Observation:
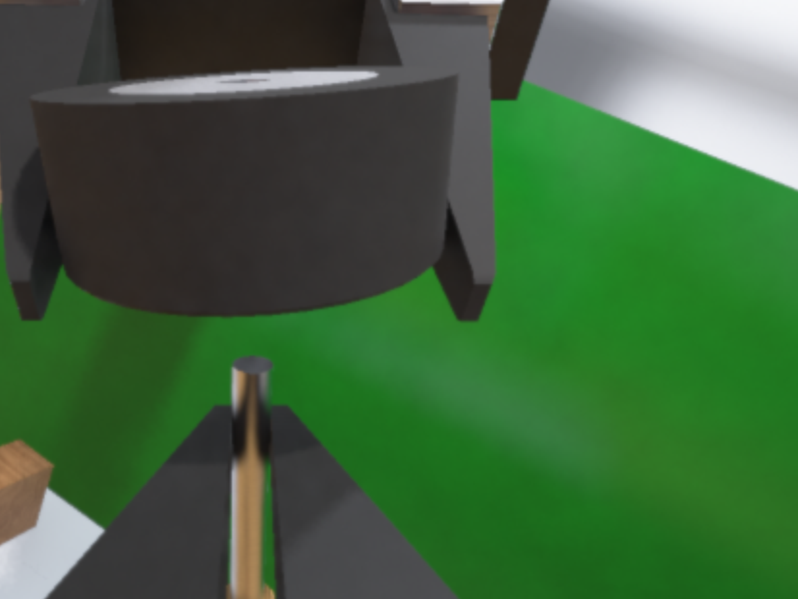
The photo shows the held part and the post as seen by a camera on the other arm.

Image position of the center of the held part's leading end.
(252, 249)
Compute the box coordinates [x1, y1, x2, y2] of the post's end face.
[232, 355, 272, 373]
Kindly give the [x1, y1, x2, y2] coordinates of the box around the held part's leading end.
[66, 206, 440, 320]
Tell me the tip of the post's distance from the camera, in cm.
8.4 cm
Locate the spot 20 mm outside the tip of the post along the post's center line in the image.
(256, 206)
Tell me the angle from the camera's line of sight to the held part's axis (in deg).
73.7 deg
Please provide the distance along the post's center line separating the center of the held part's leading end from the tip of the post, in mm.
13.3 mm
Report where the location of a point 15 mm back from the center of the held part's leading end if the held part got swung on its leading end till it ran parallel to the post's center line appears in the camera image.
(254, 121)
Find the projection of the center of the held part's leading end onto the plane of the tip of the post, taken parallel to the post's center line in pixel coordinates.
(250, 346)
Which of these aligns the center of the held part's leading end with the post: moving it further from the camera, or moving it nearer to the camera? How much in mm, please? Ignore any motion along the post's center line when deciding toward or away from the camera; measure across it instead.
Nearer, 5.7 mm
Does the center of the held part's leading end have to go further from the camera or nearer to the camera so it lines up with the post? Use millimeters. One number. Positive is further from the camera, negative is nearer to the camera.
-5.7
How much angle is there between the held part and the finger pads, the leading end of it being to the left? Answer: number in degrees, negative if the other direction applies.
-4.2
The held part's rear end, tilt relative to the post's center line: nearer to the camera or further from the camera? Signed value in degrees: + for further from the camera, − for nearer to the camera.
-0.4
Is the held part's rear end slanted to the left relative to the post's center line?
Yes
